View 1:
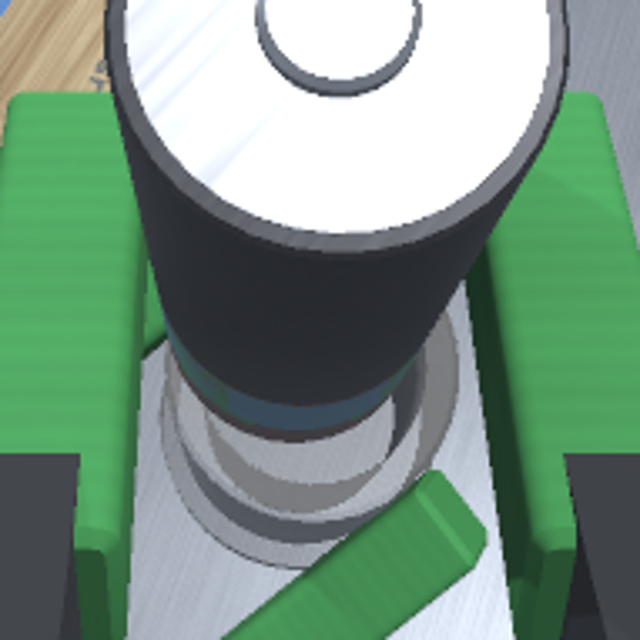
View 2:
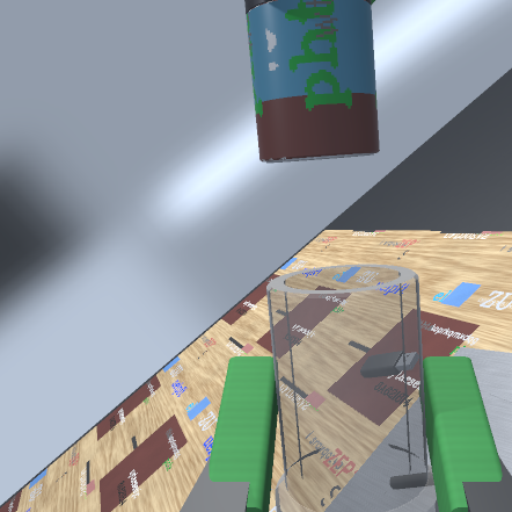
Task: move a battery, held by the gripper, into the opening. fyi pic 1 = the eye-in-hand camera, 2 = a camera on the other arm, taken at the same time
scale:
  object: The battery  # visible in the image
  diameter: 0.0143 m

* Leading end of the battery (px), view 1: (291, 311)
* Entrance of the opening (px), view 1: (312, 363)
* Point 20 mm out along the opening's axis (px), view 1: (326, 307)
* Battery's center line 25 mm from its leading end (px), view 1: (307, 210)
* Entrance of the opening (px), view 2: (341, 277)
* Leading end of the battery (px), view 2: (320, 159)
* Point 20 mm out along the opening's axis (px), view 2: (330, 112)
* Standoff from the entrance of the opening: 14.7 mm
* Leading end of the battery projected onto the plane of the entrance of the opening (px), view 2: (329, 279)
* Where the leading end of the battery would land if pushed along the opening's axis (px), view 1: (285, 352)

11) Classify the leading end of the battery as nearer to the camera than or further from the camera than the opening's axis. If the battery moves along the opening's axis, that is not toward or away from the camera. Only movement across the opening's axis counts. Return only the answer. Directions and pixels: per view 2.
Nearer

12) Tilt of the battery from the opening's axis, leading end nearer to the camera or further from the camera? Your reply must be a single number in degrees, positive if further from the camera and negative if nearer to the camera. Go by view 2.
0

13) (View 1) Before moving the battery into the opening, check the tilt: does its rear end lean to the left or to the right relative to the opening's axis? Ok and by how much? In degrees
0°

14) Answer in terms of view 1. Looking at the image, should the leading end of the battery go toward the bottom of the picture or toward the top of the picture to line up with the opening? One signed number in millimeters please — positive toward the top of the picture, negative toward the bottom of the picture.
-0.7

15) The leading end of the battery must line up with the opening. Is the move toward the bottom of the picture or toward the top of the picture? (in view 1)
Down
